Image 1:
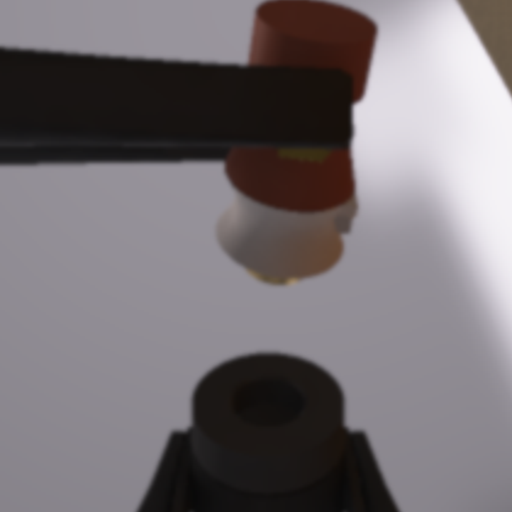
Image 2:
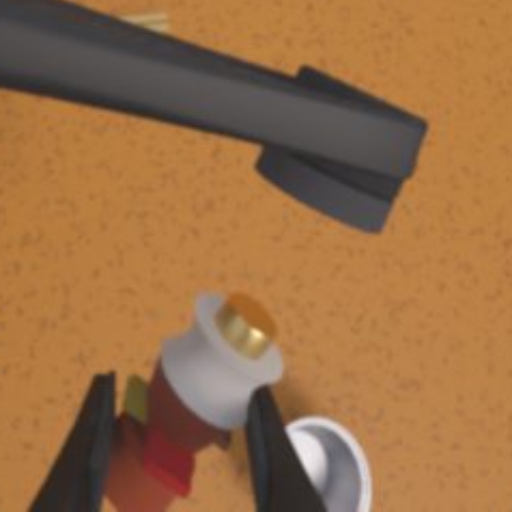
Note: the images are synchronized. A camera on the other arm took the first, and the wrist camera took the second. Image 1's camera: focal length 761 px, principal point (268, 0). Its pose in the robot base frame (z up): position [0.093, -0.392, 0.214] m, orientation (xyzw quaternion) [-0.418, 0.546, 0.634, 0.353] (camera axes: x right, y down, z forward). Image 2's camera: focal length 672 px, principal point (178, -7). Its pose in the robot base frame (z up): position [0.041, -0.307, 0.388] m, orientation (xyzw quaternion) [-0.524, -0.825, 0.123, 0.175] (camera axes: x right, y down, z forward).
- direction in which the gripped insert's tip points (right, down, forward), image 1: [-0.14, 0.94, 0.32]
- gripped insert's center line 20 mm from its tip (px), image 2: (199, 386)

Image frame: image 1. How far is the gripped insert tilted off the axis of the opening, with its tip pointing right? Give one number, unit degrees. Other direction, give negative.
-8

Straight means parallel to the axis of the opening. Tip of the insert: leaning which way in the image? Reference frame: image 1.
Left
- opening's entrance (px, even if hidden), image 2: (316, 197)
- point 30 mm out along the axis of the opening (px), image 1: (268, 245)

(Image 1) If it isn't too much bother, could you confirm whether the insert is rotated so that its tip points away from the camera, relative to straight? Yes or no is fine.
Yes
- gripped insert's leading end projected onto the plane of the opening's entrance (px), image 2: (309, 193)
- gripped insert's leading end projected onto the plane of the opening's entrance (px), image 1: (274, 403)
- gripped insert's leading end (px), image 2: (254, 314)
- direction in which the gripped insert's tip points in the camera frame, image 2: [0.57, -0.81, -0.12]
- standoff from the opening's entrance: 27.3 mm
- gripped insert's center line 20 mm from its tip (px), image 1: (291, 163)
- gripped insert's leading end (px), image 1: (275, 262)
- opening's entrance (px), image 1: (268, 399)

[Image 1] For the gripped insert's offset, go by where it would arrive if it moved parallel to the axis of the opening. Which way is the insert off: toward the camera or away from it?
Toward the camera, 1.2 mm.

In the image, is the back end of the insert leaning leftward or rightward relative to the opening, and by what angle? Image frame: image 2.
Leftward, 12°

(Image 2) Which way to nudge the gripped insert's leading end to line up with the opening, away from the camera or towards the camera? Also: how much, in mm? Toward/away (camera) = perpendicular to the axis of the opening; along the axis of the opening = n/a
0.8 mm towards
